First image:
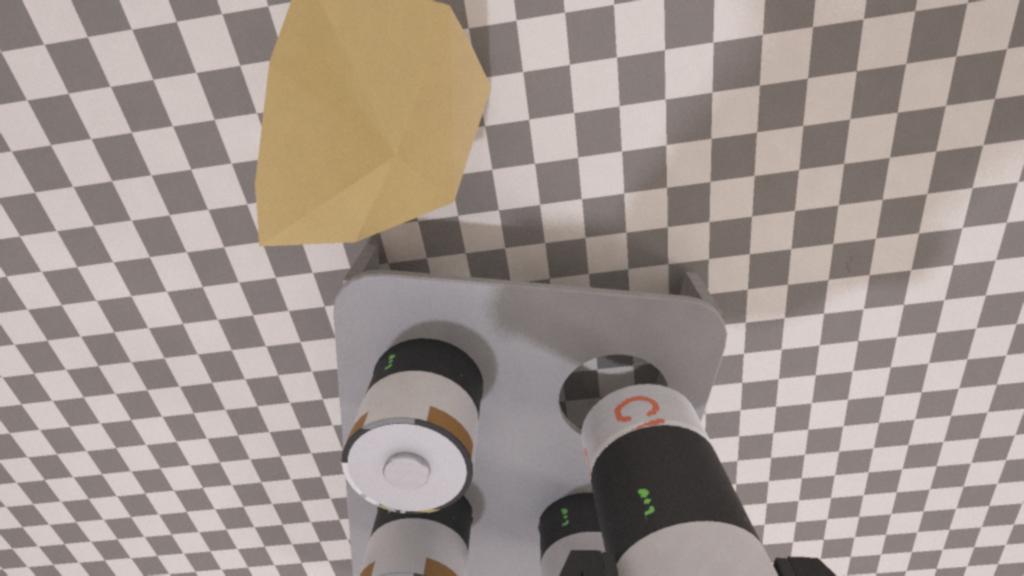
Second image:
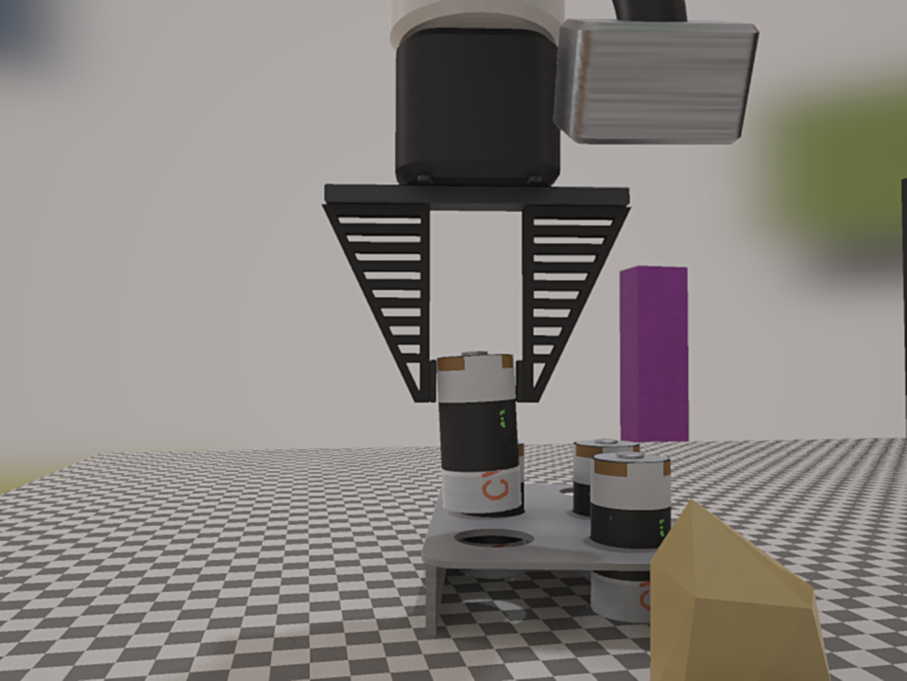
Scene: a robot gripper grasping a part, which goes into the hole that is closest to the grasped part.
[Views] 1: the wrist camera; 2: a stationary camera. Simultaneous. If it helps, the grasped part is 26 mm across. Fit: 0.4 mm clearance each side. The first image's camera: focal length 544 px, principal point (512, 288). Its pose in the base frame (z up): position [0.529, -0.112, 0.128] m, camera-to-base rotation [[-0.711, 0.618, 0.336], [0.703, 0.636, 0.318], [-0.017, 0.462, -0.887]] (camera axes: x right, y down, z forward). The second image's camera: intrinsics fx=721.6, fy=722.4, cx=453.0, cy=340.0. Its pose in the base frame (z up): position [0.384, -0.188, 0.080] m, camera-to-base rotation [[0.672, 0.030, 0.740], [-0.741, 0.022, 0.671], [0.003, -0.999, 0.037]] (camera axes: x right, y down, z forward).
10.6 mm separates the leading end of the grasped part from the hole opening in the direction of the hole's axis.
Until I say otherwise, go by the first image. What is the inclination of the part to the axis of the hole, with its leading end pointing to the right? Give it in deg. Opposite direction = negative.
-3
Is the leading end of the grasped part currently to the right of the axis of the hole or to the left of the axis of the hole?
Right
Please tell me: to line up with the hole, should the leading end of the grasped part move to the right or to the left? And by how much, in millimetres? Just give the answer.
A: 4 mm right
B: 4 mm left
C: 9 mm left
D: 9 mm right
B
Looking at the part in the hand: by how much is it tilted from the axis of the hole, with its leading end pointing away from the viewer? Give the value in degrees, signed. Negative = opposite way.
-1
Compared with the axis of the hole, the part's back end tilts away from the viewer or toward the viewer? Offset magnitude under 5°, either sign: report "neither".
neither
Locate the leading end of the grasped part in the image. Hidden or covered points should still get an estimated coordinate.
(638, 429)
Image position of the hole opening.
(613, 400)
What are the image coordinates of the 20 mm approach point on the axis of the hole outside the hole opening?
(627, 461)
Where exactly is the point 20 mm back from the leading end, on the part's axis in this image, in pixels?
(663, 501)
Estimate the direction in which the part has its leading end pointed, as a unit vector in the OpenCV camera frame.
[-0.04, -0.46, 0.89]
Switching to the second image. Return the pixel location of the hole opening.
(494, 537)
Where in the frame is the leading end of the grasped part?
(482, 505)
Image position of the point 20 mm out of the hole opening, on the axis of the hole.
(494, 476)
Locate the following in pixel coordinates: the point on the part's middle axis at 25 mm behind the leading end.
(478, 430)
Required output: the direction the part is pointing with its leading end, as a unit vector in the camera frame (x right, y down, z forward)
[0.05, 1.00, -0.04]
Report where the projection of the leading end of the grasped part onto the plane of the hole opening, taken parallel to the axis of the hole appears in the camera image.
(482, 537)
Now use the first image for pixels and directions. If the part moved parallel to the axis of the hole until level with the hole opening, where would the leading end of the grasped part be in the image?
(630, 399)
